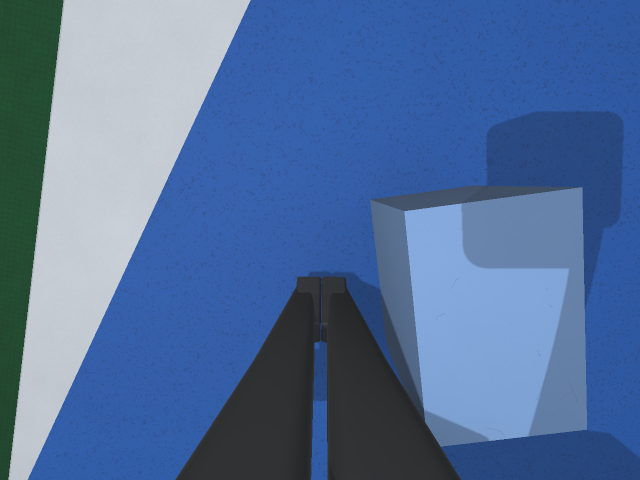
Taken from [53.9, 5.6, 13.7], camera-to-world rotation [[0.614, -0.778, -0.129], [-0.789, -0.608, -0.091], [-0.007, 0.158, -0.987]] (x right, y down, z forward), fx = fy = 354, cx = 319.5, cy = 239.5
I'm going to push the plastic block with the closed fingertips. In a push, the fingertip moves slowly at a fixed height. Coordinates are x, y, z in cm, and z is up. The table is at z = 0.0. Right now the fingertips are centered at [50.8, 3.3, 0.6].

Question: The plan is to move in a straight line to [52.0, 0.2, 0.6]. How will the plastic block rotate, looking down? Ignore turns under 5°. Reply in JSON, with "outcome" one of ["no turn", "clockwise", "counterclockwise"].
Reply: {"outcome": "counterclockwise"}

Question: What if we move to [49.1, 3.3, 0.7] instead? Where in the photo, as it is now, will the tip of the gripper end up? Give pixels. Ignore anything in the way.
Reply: [293, 320]
